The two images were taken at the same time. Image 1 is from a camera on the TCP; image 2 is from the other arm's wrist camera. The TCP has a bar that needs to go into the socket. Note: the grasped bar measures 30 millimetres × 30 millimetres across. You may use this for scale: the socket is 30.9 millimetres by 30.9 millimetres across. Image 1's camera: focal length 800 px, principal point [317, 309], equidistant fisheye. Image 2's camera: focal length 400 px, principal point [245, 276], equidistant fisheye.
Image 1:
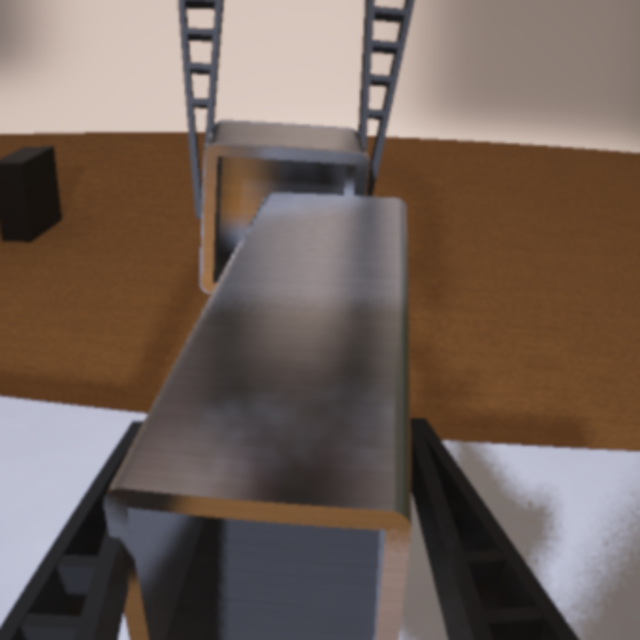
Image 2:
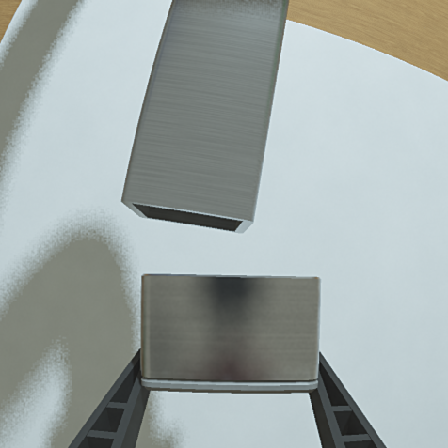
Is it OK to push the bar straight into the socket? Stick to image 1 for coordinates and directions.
No. Tilt the bar's tail end 8° right and 3° farther from the camera, pivoting on its leading end. Roll it 4° clockwise, as seen from its tail end. Shift the bar 0.0104 m left and 0.0040 m closer to the camera. Then guide it straight in.
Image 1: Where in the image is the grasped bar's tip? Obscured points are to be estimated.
[332, 262]
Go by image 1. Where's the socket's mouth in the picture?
[282, 225]
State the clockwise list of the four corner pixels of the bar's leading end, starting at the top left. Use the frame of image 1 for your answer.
[262, 192], [407, 198], [399, 329], [264, 322]
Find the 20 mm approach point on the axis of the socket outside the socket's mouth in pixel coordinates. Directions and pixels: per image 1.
[282, 259]
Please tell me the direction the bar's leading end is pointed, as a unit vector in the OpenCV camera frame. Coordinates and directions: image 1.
[0.10, -0.41, 0.91]
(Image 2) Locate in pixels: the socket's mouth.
[231, 276]
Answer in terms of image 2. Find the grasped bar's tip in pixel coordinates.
[189, 218]
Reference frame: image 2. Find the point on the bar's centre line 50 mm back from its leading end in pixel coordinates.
[223, 48]
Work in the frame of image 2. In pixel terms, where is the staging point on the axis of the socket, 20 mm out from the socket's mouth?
[232, 195]
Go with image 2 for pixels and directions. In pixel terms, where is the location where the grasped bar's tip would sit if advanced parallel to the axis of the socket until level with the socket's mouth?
[187, 276]
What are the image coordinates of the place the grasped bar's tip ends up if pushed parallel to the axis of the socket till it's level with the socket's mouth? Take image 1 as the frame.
[329, 237]
